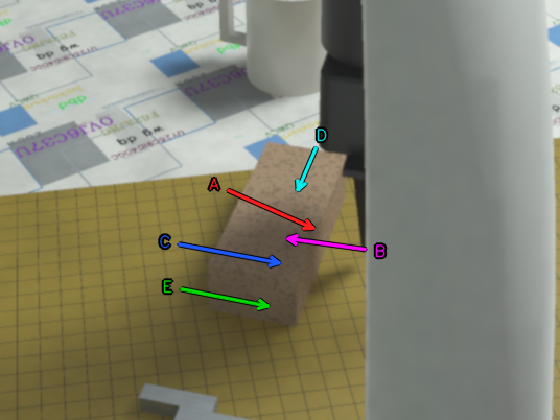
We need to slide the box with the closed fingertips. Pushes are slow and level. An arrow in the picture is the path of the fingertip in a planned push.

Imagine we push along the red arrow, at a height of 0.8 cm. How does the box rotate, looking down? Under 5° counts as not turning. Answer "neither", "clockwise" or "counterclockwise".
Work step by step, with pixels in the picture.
The push goes from (228, 190) to (312, 228).
In the picture, it goes mostly right.
The center of mass is at (281, 228). Projected to the push's height, it's at (281, 242).
The push's line passes above the center of mass.
Pushing right, above the center of mass, turns it clockwise.
Answer: clockwise
